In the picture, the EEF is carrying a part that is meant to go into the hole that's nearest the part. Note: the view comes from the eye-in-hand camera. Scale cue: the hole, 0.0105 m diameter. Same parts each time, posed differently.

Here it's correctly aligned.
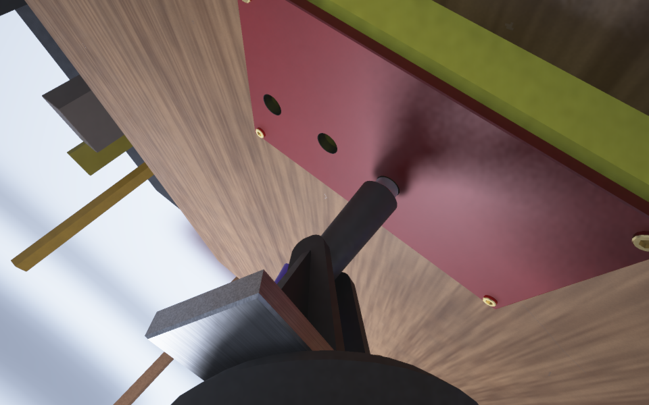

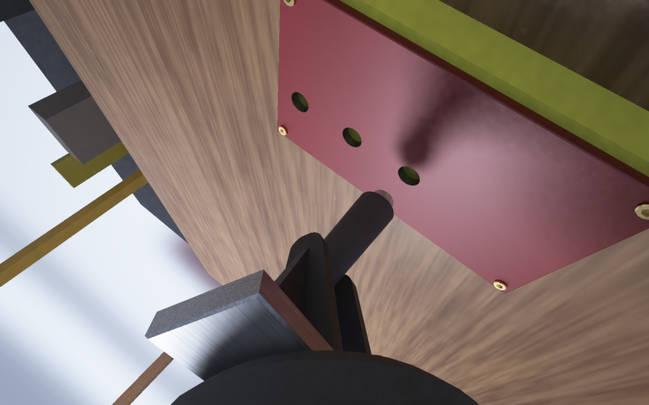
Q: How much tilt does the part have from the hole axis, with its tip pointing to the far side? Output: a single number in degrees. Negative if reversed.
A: 7
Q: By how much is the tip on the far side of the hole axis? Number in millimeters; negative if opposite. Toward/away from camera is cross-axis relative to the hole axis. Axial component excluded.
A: 2.7
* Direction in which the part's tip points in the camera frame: [0.58, -0.57, 0.57]
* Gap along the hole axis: 16.4 mm

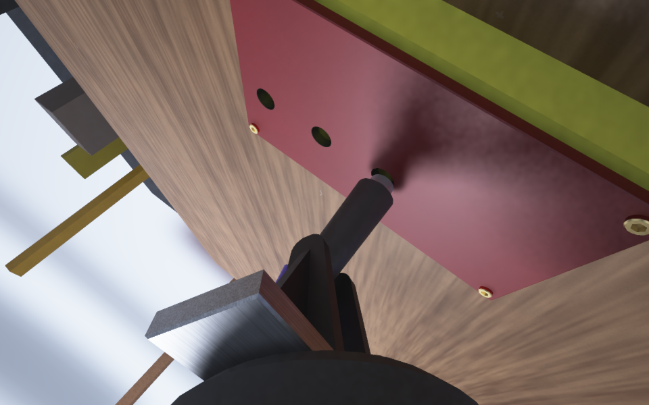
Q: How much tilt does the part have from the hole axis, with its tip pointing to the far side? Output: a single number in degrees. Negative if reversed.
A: 1
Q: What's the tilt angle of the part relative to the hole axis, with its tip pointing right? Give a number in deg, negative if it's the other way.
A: -2
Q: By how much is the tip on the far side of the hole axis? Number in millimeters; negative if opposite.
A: 1.2
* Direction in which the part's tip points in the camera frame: [0.58, -0.69, 0.44]
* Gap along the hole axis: 0.9 mm

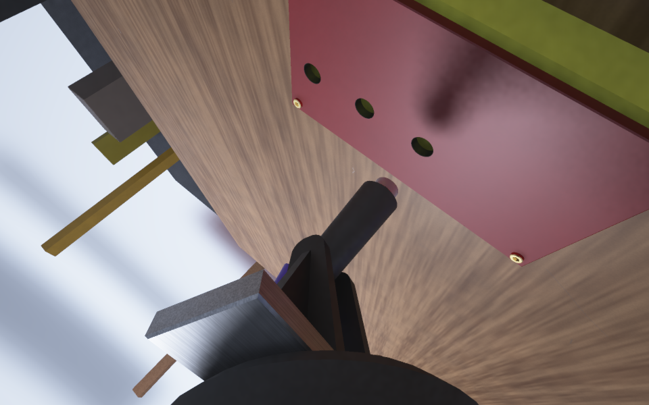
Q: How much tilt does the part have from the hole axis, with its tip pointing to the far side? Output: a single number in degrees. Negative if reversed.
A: 3
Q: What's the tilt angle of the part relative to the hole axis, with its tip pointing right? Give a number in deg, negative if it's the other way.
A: -1
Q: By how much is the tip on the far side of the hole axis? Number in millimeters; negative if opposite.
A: 0.0
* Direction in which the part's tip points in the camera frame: [0.62, -0.67, 0.41]
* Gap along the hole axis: 26.1 mm

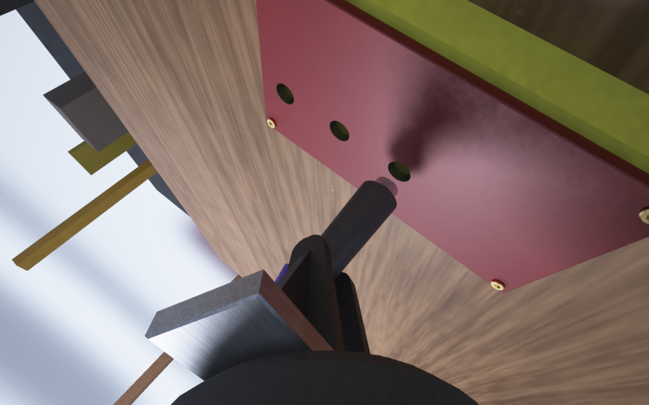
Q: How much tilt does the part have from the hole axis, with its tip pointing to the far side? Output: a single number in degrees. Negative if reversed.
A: 0
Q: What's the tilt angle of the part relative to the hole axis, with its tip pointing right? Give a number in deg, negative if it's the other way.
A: 0
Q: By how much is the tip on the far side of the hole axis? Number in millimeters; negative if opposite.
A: 0.0
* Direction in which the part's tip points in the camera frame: [0.61, -0.67, 0.42]
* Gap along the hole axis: 9.1 mm

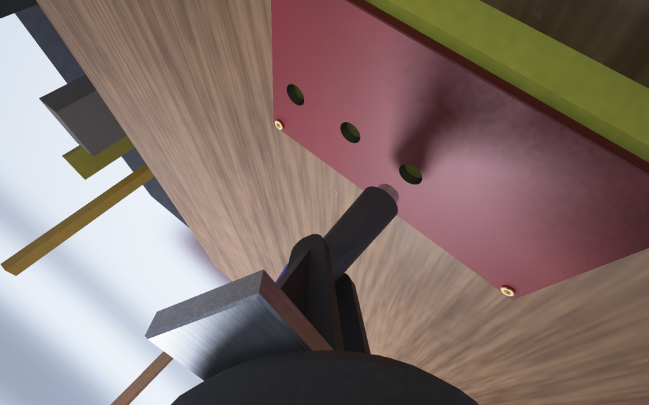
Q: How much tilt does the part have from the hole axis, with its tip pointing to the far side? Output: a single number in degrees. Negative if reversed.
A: 2
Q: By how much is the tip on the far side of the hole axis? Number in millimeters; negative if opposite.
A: 5.2
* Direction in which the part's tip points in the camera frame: [0.63, -0.62, 0.47]
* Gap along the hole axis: 10.5 mm

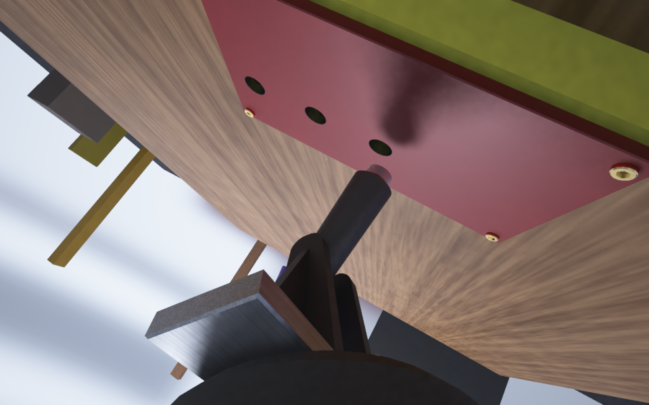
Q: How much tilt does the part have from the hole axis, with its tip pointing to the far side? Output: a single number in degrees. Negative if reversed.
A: 4
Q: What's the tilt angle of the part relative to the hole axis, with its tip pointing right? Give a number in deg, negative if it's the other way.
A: 4
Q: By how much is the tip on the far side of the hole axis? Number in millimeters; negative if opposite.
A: -4.6
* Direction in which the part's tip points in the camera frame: [0.55, -0.76, 0.34]
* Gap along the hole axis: 12.2 mm

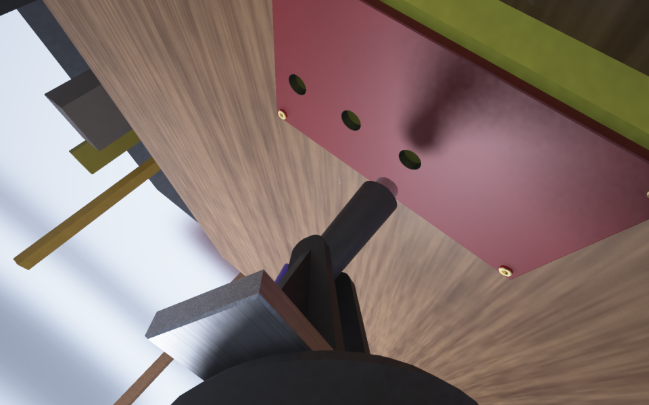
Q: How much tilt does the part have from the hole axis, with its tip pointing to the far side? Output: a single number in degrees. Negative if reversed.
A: 0
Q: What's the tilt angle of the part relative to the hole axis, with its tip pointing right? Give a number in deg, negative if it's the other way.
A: 0
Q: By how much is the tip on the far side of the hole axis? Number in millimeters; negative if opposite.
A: 0.0
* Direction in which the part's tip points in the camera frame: [0.62, -0.67, 0.41]
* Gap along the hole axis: 17.5 mm
